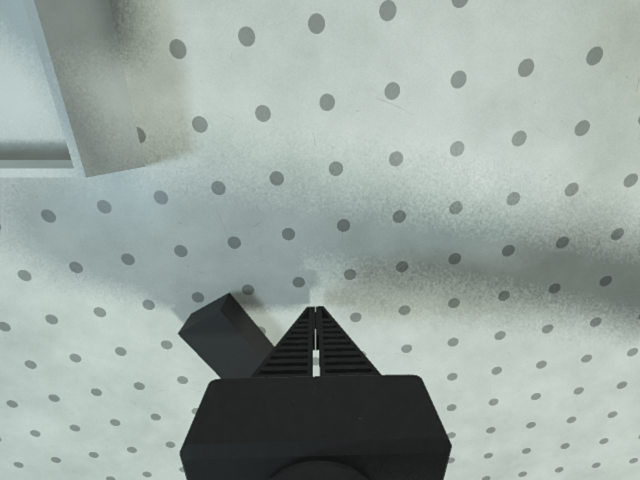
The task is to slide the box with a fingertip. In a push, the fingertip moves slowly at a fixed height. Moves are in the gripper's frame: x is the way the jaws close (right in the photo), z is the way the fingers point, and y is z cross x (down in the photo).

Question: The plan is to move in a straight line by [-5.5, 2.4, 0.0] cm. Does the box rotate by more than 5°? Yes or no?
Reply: Yes

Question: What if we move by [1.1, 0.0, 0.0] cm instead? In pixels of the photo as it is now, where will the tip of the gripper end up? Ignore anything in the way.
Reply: [332, 313]

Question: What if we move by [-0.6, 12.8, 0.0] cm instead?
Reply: [309, 443]

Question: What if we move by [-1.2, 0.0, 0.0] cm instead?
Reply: [297, 314]

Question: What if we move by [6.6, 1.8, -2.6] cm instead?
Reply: [425, 363]
